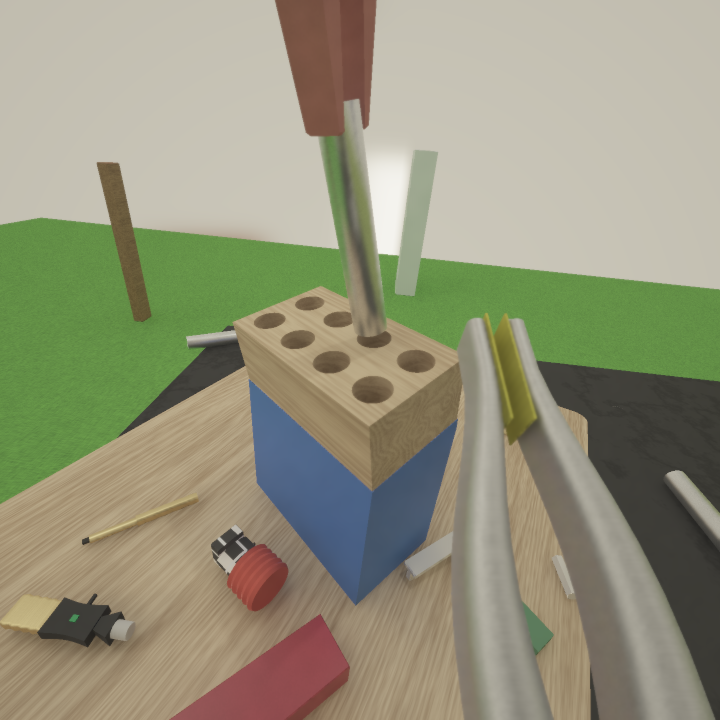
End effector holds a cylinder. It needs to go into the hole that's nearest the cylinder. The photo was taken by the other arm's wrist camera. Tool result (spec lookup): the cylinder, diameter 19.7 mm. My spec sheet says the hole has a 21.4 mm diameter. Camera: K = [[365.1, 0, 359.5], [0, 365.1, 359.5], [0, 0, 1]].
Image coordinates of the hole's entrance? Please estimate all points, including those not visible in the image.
[374, 338]

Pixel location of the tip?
[370, 327]

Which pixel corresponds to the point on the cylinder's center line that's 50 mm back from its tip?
[357, 243]

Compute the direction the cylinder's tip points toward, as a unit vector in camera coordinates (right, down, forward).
[0.15, 0.80, 0.58]

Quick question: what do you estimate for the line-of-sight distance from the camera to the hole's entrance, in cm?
22.3 cm

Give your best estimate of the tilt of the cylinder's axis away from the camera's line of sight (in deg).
59°

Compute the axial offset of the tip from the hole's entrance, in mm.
9.6 mm

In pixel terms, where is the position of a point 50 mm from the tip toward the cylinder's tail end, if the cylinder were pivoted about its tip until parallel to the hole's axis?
[367, 243]

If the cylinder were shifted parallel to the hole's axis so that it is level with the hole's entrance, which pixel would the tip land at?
[371, 341]

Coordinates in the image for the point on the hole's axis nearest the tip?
[373, 324]

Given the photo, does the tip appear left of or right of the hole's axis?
left

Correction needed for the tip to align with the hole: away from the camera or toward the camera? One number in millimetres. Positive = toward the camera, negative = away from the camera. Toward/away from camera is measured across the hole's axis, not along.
-3.3

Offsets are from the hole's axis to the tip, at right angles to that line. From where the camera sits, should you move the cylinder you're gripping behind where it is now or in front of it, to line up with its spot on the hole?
Behind

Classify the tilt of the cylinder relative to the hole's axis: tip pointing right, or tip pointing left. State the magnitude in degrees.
right, 6°

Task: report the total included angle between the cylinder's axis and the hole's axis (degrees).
6°
